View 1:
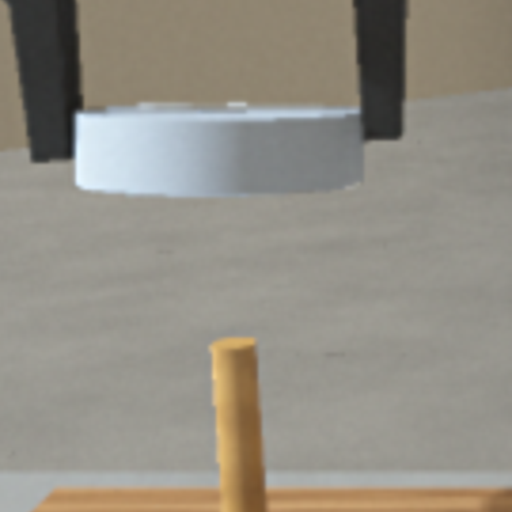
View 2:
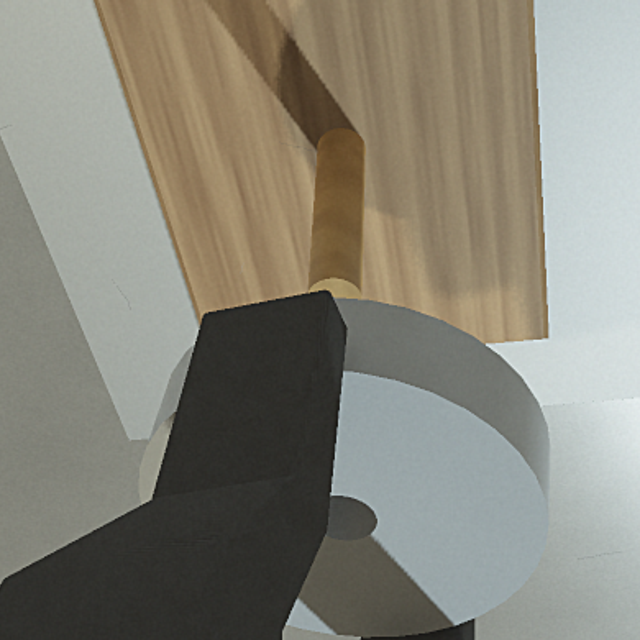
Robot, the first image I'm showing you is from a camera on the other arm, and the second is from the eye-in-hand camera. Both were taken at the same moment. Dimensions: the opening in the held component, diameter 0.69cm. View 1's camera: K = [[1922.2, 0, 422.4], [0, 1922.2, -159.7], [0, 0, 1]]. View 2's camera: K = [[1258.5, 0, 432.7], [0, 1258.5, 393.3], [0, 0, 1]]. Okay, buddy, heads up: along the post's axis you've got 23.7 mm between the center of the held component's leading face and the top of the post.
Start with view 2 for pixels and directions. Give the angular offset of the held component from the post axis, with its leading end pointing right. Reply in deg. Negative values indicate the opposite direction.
+6

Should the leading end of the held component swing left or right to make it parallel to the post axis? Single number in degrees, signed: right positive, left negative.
-6

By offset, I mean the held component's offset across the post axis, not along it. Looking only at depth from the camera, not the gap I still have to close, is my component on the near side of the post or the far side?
It's on the near side.

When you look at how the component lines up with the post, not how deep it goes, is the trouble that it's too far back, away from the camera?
No

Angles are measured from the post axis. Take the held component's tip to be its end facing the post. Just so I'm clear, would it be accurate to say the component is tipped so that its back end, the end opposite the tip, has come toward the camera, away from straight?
Yes

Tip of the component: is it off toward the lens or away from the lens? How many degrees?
Away from the lens, 2°
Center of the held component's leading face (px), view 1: (221, 182)
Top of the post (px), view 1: (233, 343)
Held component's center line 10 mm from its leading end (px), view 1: (221, 111)
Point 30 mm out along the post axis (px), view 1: (219, 134)
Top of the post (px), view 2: (334, 298)
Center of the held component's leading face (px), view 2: (355, 444)
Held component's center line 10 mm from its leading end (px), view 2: (342, 517)
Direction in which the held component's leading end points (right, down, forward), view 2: [0.09, -0.70, 0.71]
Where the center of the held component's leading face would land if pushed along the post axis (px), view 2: (359, 291)
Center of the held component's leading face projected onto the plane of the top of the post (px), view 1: (232, 349)

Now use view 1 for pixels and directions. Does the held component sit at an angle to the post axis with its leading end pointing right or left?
Left

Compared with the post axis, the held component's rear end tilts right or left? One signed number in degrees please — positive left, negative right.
-4
